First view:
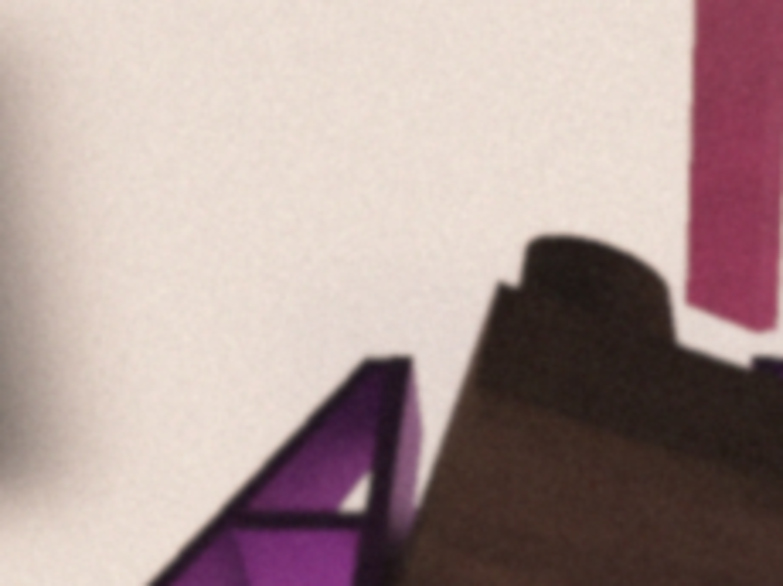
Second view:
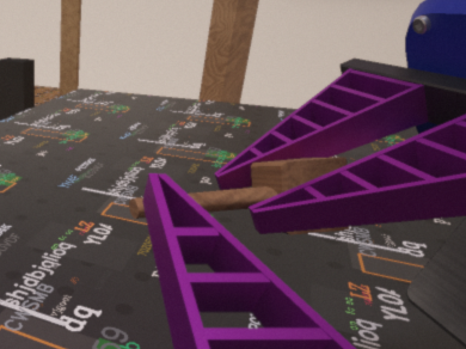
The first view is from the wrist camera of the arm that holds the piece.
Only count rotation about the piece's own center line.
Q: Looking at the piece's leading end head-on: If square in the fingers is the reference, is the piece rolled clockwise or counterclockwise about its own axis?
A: counterclockwise
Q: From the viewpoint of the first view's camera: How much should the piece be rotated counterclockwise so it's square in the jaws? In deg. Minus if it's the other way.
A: 20
